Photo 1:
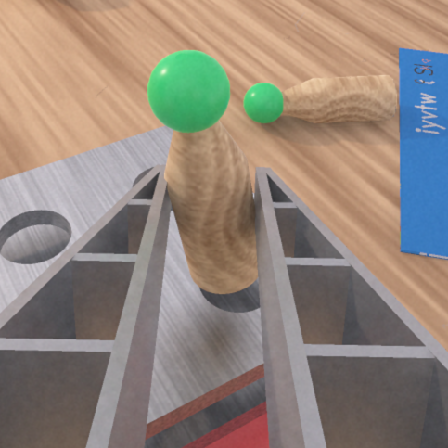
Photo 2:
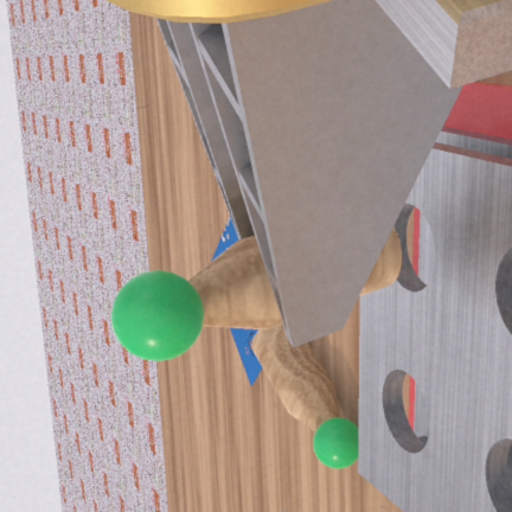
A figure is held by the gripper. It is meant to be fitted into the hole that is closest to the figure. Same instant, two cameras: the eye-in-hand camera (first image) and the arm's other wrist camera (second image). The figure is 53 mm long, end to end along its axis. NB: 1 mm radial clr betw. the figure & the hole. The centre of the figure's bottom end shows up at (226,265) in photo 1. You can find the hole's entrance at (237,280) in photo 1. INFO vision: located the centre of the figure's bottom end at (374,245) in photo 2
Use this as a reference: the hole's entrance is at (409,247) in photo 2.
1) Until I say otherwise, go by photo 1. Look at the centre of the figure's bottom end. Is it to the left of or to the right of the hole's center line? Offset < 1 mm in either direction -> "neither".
left
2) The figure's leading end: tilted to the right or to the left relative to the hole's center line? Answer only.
right
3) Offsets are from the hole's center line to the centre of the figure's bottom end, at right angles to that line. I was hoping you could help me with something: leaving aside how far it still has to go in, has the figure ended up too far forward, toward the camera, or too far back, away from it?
forward
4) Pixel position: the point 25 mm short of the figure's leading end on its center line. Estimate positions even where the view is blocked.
(208,179)
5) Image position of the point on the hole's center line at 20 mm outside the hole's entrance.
(241,218)
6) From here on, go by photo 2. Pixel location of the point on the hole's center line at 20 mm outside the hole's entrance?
(322,261)
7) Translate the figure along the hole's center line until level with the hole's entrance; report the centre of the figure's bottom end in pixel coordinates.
(424,238)
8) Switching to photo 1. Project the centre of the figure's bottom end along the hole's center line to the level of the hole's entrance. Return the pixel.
(225,298)
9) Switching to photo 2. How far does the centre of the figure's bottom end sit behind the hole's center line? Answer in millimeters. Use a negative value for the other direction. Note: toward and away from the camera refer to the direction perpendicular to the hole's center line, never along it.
-6
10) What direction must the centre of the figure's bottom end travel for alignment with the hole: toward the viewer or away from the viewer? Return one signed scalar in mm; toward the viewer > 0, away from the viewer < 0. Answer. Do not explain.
-6
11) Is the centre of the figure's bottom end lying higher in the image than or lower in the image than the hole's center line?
higher
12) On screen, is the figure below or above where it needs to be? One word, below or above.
above
